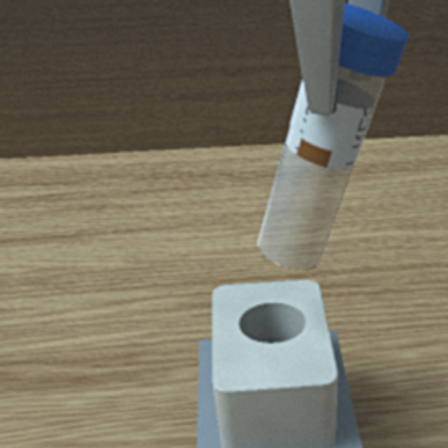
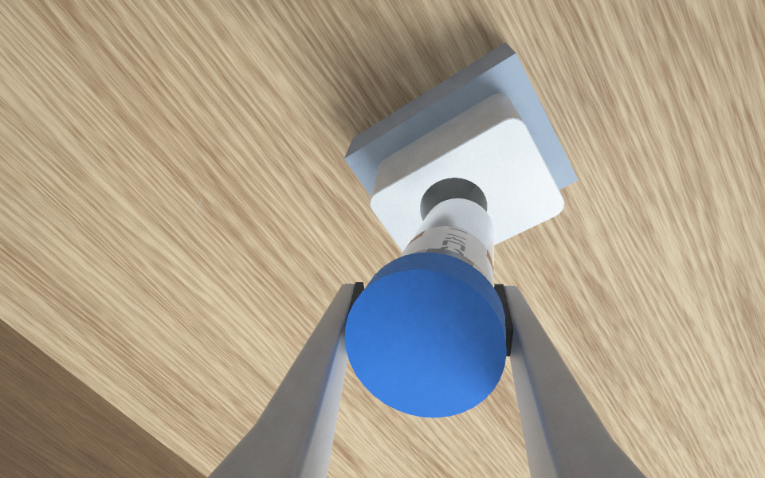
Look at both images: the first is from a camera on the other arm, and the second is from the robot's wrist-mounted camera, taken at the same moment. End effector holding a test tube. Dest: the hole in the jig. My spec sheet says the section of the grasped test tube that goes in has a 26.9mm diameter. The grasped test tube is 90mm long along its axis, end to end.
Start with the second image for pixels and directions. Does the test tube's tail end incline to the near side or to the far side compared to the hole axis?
near side
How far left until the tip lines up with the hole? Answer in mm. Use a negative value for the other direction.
0.9
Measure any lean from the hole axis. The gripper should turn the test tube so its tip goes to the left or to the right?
So the tip goes to the left.
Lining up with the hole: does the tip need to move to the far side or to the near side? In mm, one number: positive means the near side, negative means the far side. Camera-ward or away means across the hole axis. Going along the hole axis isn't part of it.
-9.2
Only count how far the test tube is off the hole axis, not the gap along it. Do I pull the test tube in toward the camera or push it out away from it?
Push it out away from the camera, 9.2 mm.
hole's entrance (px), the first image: (272, 322)
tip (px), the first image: (288, 252)
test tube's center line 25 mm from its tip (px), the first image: (305, 198)
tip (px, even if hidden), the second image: (458, 232)
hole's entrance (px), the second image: (453, 208)
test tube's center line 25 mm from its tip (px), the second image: (452, 251)
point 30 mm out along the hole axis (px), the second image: (456, 242)
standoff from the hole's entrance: 38.5 mm
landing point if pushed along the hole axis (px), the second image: (453, 190)
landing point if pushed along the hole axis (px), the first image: (290, 327)
